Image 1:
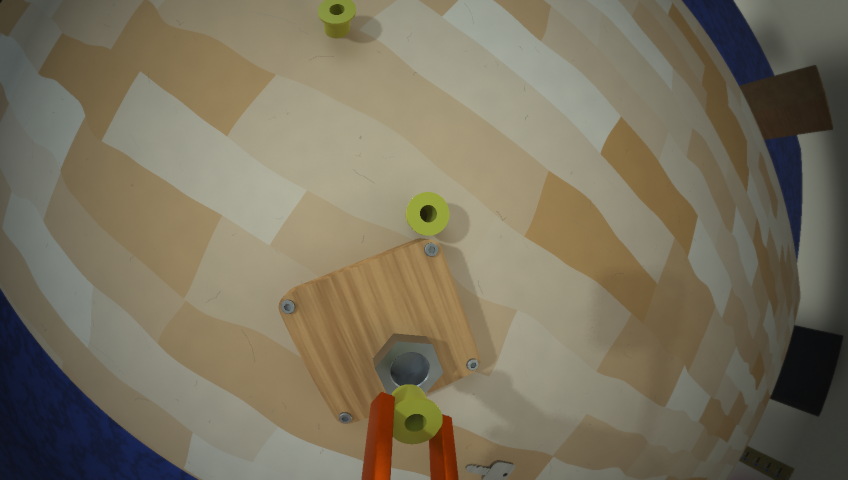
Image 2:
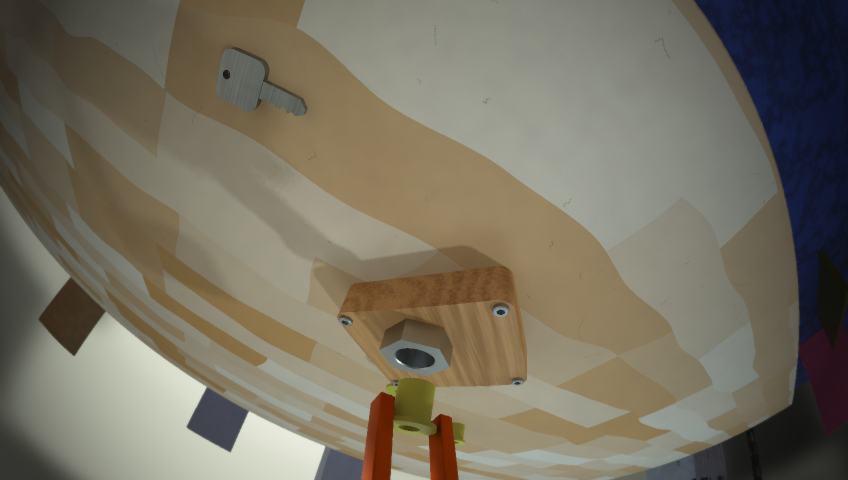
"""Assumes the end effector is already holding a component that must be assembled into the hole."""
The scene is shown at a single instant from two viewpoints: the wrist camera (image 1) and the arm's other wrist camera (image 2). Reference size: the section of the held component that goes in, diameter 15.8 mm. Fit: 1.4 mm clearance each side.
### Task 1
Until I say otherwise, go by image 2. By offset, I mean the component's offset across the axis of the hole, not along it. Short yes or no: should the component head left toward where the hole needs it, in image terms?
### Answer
Yes
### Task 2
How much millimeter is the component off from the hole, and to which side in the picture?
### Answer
3.5 mm to the right
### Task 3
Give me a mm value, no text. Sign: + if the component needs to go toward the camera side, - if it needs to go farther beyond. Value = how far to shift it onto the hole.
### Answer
-7.0
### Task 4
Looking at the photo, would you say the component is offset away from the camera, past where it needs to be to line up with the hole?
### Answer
No
